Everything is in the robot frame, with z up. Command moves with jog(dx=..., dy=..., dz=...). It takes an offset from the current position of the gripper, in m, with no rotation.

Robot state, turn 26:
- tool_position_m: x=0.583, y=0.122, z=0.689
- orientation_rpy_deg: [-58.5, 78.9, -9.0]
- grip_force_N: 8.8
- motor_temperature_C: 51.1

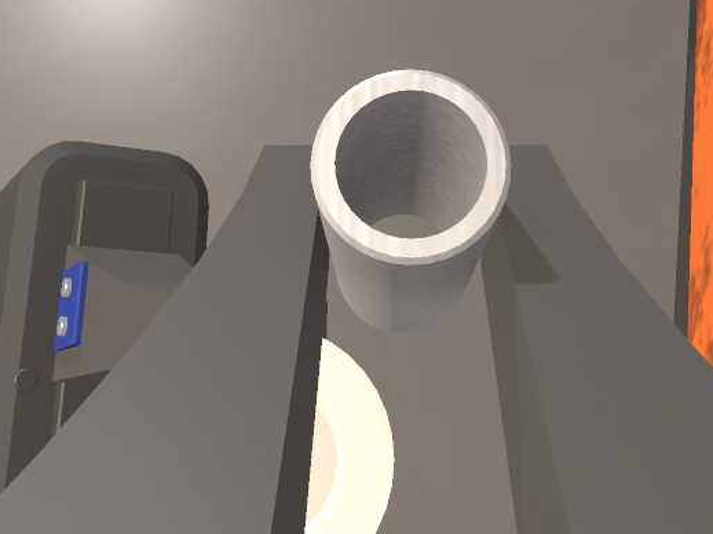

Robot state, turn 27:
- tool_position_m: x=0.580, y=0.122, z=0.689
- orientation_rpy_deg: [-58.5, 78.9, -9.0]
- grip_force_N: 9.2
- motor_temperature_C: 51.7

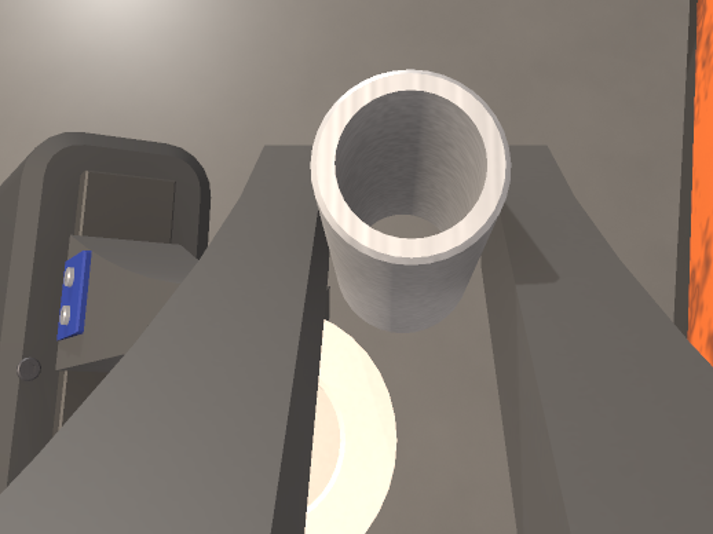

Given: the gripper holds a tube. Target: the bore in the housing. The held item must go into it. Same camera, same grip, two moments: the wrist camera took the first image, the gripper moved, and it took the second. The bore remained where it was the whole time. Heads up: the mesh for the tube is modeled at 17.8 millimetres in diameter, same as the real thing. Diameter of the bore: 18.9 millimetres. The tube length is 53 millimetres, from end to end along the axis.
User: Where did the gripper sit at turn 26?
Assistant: x=0.583, y=0.122, z=0.689

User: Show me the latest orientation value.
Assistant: [-58.5, 78.9, -9.0]

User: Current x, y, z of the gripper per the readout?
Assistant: x=0.580, y=0.122, z=0.689
